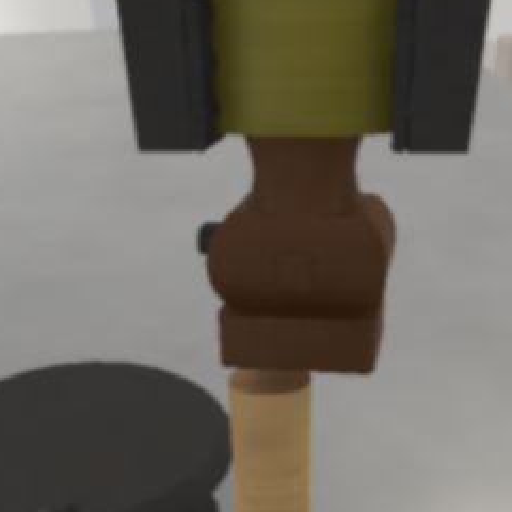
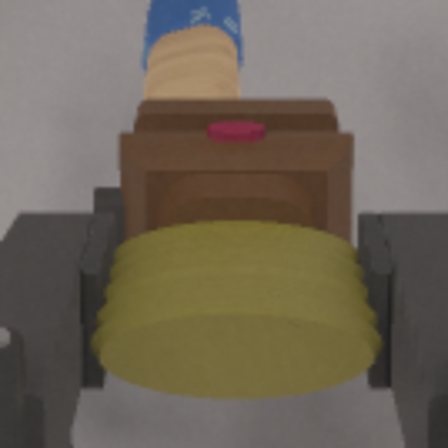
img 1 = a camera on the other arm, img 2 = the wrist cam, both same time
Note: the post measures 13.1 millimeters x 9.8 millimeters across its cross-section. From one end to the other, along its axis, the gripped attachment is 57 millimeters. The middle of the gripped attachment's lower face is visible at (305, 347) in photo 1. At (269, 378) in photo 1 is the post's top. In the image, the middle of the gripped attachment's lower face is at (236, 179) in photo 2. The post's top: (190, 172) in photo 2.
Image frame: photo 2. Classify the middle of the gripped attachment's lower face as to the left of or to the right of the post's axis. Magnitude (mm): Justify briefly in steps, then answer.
Leading end at (236, 179), post at (190, 172)
Gap along the axis ≈ 5.2 mm
Pushed straight on, it lands at (235, 163)
Its miss has a component of 45.5 px to the right
Scale that way ≈ 8.42 px/mm
Offset = 45.5 / 8.42 = 5.4 mm
Final answer: right, 5.4 mm

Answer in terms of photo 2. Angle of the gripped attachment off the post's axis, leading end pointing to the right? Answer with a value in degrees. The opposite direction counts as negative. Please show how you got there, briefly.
Leading end at (236, 179)
50 mm back along its center line: (236, 328)
If it were straight, that would be at (246, 378)
The difference has a component of 9.5 px to the left
At about 11.3 px/mm, that's 9.5 / 11.3 = 0.8 mm
Its back end leans asin(0.8 / 50) = 1° that way, so its leading end points to the right
Final answer: 1

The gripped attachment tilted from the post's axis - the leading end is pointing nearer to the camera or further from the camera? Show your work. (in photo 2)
Leading end at (236, 179)
50 mm back along its center line: (236, 328)
If it were straight, that would be at (246, 378)
The difference has a component of 49.3 px nearer to the camera
At about 10.15 px/mm, that's 49.3 / 10.15 = 4.9 mm
Its back end leans asin(4.9 / 50) = 6° that way, so its leading end points further from the camera
Final answer: further

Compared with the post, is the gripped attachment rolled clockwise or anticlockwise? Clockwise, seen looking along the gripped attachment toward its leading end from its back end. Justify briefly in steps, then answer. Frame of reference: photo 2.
Across its leading end, its midline runs from (138, 179) to (334, 179)
Matched to the post, that would run from (142, 202) to (331, 155)
So it's rolled about 14° clockwise
Final answer: clockwise

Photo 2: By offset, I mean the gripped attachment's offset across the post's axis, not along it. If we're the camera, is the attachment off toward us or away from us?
toward us

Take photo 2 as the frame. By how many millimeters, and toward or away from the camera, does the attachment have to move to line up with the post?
1.1 mm away from the camera.

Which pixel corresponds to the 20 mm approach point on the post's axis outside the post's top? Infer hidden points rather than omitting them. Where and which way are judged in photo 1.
(266, 256)

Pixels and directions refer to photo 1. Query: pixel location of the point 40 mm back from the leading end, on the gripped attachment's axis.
(304, 57)

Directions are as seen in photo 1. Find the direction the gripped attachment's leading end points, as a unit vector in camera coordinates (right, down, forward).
[0.03, 0.86, 0.50]

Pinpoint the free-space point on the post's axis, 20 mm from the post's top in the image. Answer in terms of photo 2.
(189, 237)

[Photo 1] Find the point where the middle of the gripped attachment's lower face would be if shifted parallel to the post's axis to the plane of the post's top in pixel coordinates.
(305, 377)

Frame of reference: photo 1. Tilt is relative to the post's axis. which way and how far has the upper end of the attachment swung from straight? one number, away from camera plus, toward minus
+6°

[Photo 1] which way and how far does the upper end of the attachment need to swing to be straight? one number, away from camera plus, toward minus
-6°
